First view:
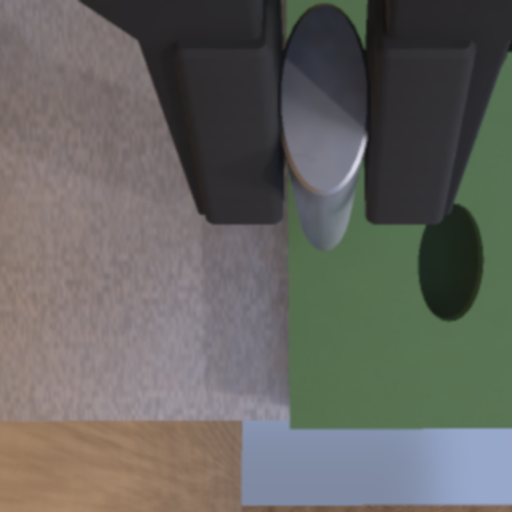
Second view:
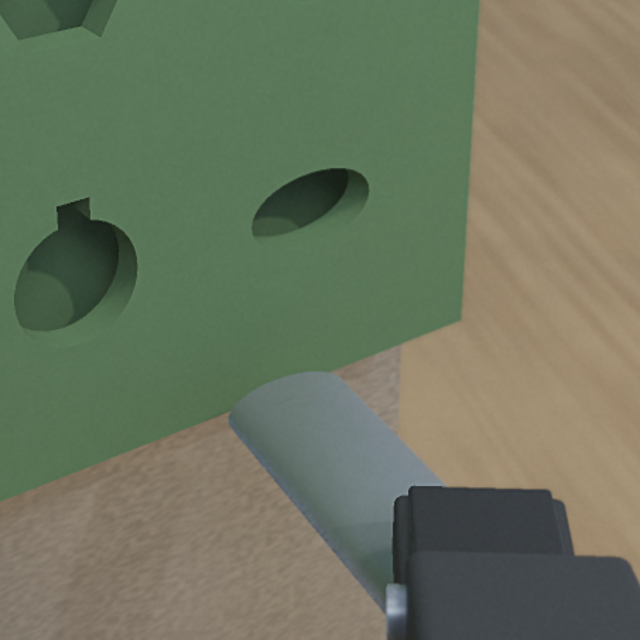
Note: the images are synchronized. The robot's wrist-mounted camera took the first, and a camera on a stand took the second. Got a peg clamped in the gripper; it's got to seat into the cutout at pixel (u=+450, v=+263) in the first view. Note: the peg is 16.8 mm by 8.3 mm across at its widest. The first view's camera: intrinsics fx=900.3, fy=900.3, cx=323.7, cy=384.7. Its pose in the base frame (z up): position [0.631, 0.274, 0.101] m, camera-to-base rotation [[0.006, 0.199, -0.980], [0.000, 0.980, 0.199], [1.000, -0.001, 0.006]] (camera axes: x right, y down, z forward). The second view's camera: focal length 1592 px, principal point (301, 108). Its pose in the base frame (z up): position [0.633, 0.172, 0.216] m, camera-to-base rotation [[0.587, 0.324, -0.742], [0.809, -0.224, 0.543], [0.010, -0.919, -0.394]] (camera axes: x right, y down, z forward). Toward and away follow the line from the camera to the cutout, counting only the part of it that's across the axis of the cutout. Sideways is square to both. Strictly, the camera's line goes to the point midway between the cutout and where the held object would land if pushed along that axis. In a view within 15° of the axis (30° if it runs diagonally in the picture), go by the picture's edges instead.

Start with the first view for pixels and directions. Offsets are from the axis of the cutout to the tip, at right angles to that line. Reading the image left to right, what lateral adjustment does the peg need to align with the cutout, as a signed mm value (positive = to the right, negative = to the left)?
+20.6 mm

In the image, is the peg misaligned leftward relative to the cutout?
Yes
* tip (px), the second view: (285, 401)
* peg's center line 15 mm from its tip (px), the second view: (343, 465)
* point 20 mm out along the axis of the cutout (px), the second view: (409, 270)

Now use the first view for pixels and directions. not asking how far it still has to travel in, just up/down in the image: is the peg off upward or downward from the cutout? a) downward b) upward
b

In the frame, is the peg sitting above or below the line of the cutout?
Above
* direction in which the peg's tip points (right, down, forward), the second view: [-0.47, -0.36, 0.81]

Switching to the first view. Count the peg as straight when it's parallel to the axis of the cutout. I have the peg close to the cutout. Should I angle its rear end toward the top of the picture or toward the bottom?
Bottom

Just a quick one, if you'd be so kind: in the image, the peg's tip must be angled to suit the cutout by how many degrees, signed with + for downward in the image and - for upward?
-8°
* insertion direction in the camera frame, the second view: [-0.59, -0.32, 0.74]
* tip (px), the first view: (324, 195)
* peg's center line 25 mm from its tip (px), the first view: (324, 163)
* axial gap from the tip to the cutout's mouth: 9.4 mm
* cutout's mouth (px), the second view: (311, 208)
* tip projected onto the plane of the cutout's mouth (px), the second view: (244, 369)

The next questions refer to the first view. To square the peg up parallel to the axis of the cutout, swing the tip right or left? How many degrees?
0°
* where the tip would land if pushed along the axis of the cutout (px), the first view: (323, 195)

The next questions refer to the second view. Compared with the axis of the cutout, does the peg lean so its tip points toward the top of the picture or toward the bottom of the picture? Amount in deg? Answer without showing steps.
6° up

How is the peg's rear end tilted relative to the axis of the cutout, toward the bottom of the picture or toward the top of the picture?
down
